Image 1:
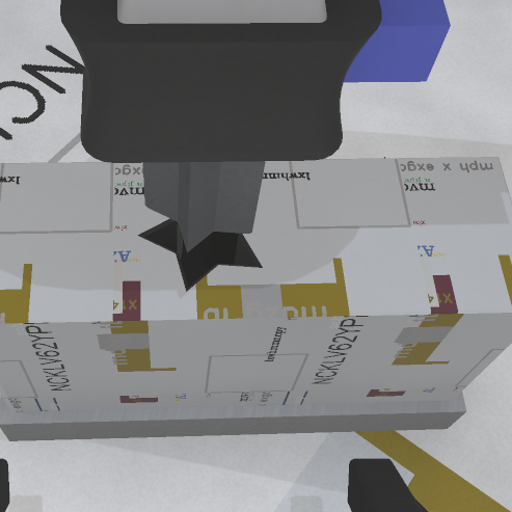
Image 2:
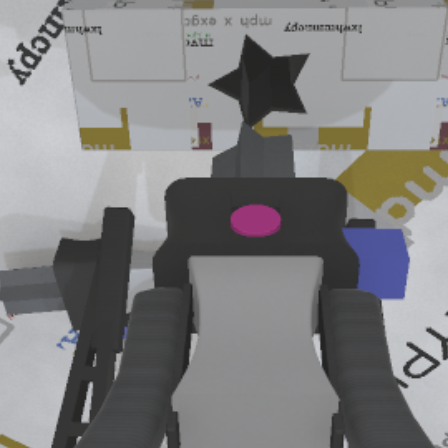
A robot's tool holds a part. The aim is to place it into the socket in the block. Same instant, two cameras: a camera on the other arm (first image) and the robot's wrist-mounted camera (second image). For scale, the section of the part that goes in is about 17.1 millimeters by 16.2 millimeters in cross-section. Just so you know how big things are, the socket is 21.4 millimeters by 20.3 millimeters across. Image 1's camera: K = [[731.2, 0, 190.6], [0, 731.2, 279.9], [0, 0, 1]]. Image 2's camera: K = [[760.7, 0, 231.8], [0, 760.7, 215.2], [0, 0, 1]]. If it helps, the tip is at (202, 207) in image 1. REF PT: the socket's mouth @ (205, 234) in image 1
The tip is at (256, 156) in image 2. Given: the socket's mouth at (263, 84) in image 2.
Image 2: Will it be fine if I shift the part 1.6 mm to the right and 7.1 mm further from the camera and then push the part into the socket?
Not yet. That move goes the wrong way. Move the part 1.6 mm to the right and 7.1 mm nearer to the camera. Then guide it straight in.
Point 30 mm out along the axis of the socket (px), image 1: (214, 126)
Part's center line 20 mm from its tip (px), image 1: (208, 122)
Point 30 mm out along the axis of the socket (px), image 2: (264, 151)
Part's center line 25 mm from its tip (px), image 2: (255, 225)
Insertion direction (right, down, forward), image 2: [0.03, -0.57, 0.82]
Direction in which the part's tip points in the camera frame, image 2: [0.03, -0.57, 0.82]
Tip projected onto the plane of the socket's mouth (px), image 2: (256, 113)
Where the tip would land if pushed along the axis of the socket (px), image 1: (198, 267)
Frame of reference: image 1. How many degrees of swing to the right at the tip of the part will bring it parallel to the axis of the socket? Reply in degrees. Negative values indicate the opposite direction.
0.0
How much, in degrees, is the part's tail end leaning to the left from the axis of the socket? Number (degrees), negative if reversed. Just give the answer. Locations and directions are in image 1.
0.0
